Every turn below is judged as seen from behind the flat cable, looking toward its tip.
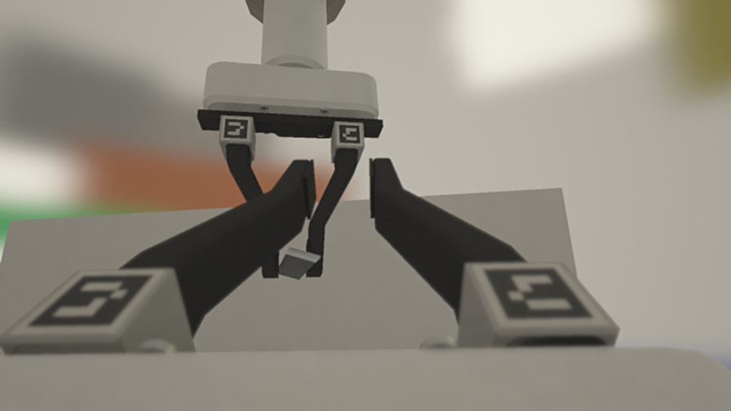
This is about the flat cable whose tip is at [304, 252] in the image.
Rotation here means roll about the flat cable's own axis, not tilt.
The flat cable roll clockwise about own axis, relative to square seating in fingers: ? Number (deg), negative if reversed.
-16

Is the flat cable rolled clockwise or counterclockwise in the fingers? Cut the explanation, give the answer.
Counterclockwise
